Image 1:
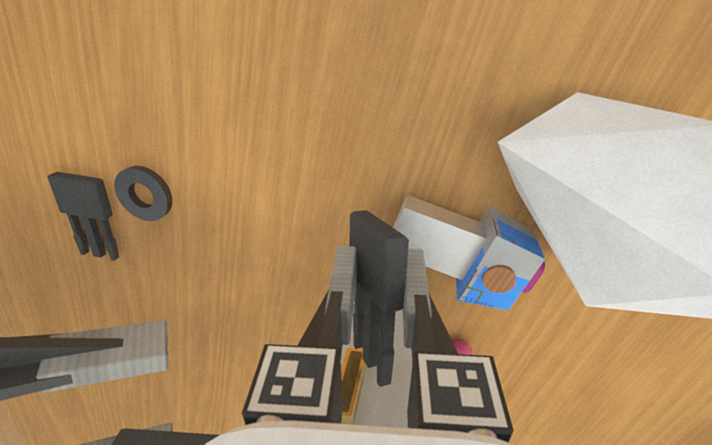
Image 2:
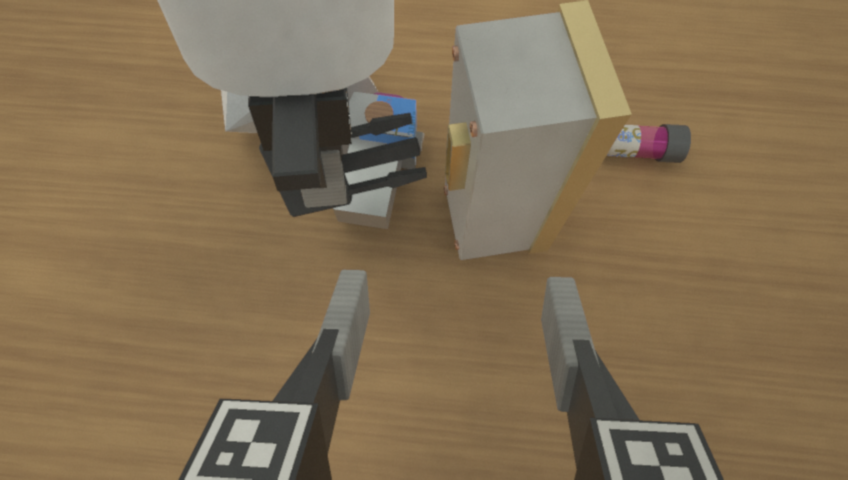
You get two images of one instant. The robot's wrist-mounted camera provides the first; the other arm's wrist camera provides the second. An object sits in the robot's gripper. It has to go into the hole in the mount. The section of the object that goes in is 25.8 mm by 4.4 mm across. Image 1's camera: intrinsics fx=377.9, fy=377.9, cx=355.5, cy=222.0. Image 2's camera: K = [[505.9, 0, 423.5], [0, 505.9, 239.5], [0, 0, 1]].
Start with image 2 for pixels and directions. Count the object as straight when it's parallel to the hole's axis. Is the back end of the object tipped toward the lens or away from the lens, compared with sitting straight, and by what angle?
Away from the lens, 9°

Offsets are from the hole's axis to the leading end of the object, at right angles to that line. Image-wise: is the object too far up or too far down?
Too far up

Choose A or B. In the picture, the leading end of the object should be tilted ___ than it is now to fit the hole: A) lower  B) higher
A

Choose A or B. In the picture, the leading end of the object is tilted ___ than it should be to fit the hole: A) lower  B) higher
B

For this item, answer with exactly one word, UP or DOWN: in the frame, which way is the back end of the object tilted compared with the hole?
DOWN

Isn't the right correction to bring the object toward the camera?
Yes
